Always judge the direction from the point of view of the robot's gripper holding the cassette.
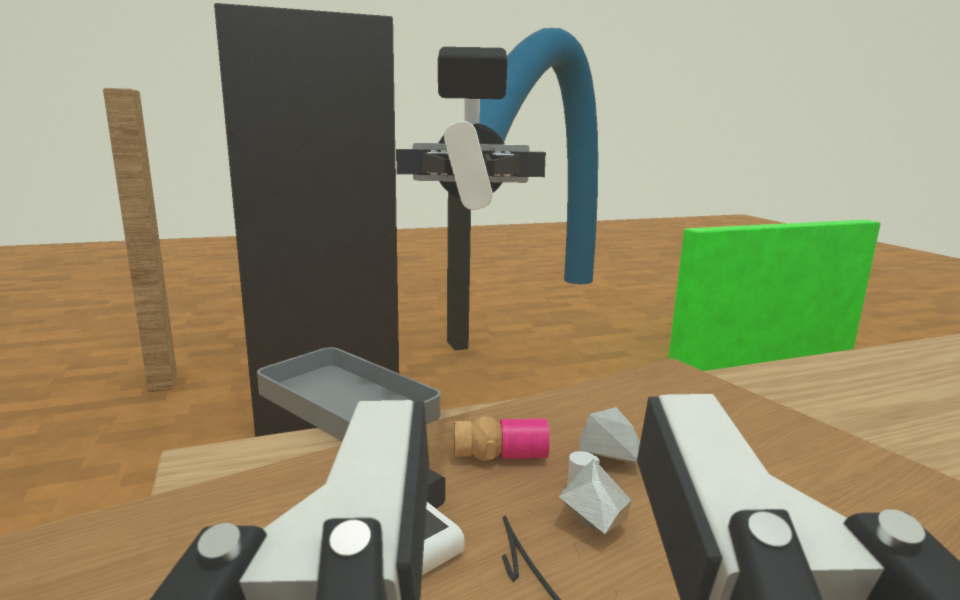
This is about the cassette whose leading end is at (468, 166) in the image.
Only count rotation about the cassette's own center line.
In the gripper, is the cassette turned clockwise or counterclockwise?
Clockwise
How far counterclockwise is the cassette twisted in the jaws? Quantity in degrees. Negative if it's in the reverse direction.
-17
